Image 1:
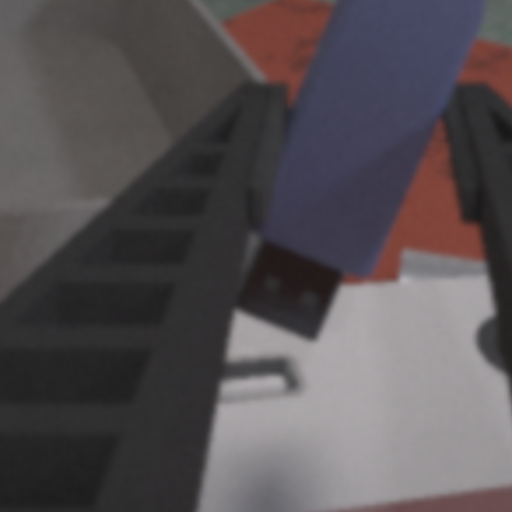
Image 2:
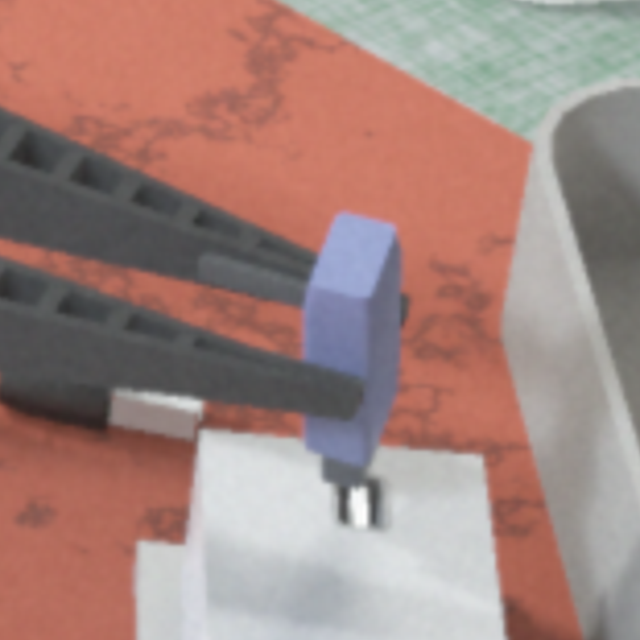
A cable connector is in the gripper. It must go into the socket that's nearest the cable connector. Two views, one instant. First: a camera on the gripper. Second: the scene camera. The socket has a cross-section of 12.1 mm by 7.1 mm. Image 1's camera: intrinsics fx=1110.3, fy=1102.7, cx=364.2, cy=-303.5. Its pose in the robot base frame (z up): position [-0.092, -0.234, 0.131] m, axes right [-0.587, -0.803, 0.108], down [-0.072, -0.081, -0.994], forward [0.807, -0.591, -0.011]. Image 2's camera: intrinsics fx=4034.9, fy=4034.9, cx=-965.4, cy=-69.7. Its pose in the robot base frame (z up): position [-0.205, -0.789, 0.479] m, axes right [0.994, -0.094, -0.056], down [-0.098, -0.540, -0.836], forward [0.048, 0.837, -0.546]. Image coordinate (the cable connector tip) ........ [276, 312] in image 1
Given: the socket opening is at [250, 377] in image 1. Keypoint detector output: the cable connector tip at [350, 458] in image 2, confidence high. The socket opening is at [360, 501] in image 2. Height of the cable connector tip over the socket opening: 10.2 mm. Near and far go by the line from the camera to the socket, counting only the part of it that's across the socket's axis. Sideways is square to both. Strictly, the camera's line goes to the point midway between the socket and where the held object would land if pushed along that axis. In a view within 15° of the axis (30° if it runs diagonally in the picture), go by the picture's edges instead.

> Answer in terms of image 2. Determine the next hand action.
Tilt the cable connector's tail end 4° to the right and 16° further from the camera, pivoting on its leading end. Turn it 18° anticlockwise, as seen from its tail end. Shift the cable connector 2.5 mm to the right and 2.2 mm further from the camera. Then push it straight in.
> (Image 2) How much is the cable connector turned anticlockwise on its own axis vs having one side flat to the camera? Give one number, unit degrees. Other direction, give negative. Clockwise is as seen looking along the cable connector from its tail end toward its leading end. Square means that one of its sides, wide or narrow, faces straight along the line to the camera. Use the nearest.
-16
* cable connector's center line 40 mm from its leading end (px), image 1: [396, 36]
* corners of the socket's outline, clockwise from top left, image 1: [200, 365], [287, 357], [301, 390], [209, 399]
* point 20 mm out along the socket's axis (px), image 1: [266, 229]
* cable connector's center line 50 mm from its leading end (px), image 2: [353, 267]
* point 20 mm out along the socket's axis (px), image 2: [376, 405]
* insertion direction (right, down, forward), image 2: [0.06, 0.84, 0.55]
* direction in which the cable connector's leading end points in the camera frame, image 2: [0.23, 0.67, 0.71]
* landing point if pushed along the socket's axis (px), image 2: [343, 507]
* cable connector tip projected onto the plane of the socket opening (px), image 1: [268, 389]
